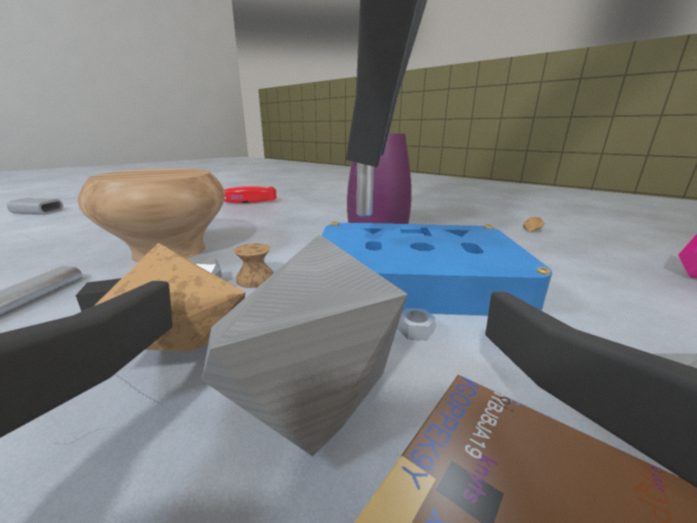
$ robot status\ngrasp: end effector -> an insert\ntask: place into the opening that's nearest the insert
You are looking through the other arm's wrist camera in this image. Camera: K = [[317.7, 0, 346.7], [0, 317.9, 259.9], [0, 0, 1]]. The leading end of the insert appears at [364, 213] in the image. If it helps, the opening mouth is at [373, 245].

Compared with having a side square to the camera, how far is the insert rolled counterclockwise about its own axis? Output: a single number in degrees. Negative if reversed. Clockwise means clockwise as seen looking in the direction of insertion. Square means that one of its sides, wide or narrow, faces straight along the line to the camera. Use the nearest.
0
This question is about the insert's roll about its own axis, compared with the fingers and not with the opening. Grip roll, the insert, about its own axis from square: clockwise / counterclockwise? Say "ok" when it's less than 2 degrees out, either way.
counterclockwise
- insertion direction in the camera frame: [0.00, 0.92, 0.38]
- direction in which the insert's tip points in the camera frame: [0.00, 0.92, 0.38]
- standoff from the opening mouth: 17 mm
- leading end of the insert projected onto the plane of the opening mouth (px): [363, 245]
